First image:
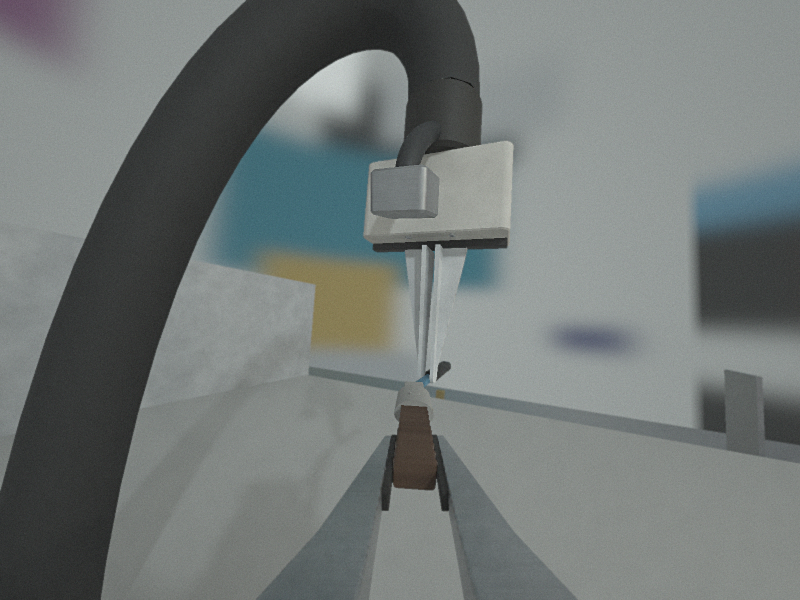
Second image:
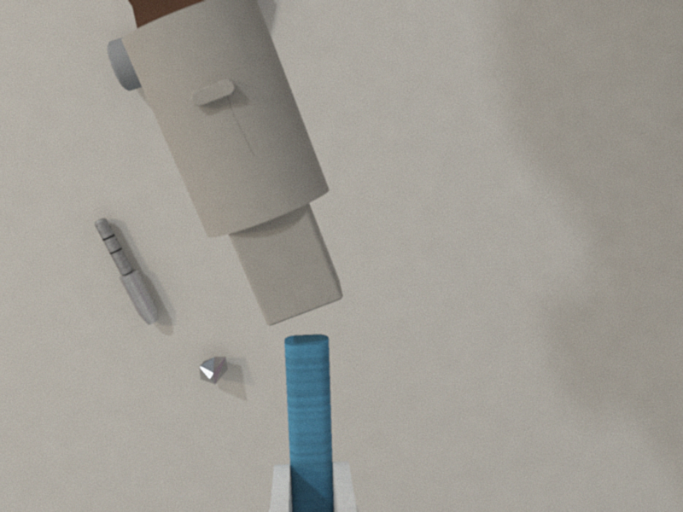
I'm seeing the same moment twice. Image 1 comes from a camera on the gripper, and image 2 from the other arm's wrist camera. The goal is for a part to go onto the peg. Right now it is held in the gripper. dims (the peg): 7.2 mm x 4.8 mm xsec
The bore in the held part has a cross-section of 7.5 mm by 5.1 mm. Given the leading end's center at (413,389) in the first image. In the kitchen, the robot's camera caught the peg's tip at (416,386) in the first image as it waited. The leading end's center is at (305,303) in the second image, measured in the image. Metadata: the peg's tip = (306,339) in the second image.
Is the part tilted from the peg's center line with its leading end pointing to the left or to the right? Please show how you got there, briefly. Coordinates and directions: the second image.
Leading end at (305,303)
30 mm back along its center line: (231,122)
If it were straight, that would be at (297,109)
The difference has a component of 66.9 px to the left
At about 6.81 px/mm, that's 66.9 / 6.81 = 9.8 mm
Its tail end leans asin(9.8 / 30) = 19° that way, so its leading end points to the right
So: right
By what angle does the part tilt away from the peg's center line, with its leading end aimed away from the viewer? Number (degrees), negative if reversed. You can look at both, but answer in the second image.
0
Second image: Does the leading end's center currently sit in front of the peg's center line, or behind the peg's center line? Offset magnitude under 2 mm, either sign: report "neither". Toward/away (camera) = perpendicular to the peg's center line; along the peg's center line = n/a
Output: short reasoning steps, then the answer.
The second image: leading end at (305,303), peg at (306,339)
The first image: leading end at (413,389), peg at (416,386)
Let g be the gap along the axis, d the offset away from the second image's camera, and s the offset to the right in the second image
s ≈ 0.0 mm
In the second image it looks 5.8 mm out along the axis: 0.93 g + 0.36 d = 5.8
In the first image it looks 0.0 mm across the axis (down is positive): 0.76 d - 0.65 s = 0.0
Solving: g = 6.2 mm, d = 0.0 mm
So: neither
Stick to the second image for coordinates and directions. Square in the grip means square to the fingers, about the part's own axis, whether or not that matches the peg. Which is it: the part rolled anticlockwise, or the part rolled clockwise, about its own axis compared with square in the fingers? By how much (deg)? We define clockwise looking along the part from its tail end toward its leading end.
4° clockwise
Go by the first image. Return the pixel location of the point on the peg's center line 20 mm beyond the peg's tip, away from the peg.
(406,394)
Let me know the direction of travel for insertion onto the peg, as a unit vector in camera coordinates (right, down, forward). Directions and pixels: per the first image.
[0.35, 0.07, 0.93]
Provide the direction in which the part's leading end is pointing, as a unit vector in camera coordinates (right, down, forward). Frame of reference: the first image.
[0.02, 0.05, 1.00]
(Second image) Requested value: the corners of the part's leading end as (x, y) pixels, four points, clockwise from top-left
(269,307), (340,280), (344,298), (267,327)
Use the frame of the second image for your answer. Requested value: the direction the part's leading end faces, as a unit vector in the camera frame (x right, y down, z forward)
[0.35, 0.90, 0.25]
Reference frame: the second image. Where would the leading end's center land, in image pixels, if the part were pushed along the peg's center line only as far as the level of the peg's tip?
(306,339)
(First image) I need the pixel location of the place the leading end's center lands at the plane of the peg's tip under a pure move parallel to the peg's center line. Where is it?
(416,387)
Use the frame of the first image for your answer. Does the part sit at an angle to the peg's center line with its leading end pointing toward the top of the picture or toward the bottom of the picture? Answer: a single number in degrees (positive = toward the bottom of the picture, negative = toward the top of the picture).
-1
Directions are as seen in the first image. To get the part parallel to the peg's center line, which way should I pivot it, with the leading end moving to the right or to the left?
right
